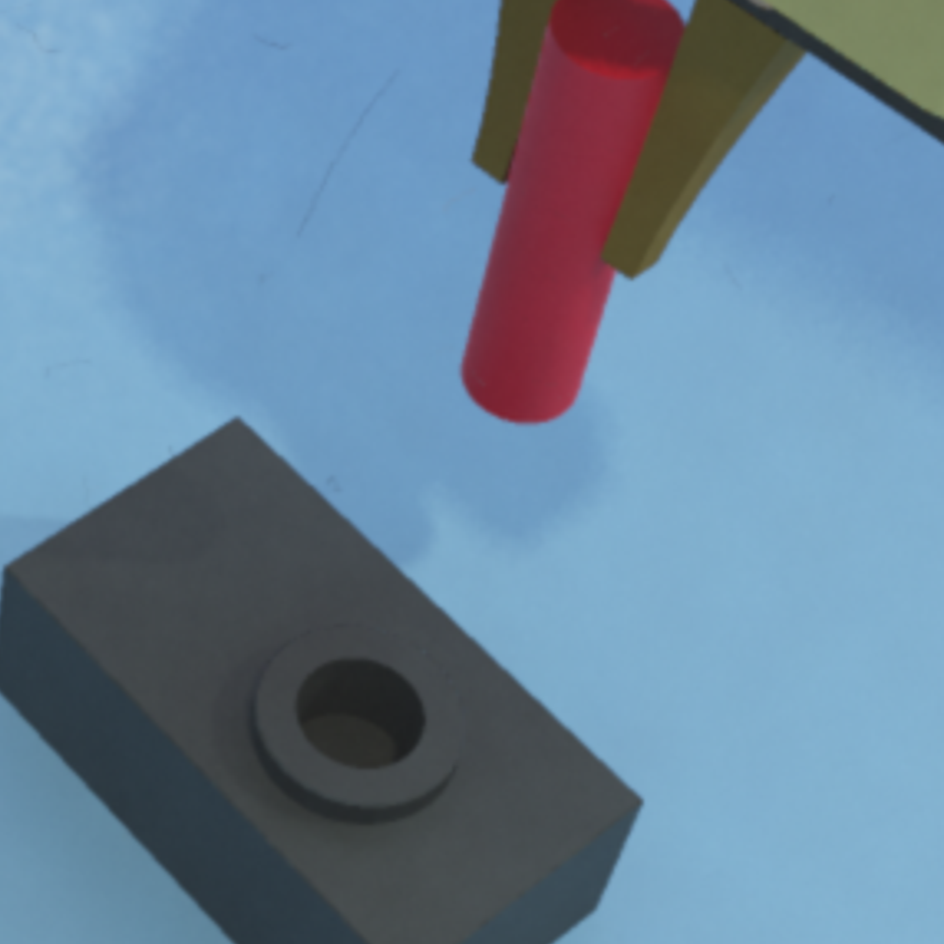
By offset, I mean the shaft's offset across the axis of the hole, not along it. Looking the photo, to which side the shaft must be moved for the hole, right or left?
Left
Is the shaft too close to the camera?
No.
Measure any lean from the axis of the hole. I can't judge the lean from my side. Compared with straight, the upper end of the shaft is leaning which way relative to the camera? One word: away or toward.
toward
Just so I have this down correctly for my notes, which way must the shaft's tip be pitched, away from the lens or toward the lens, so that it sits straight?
Toward
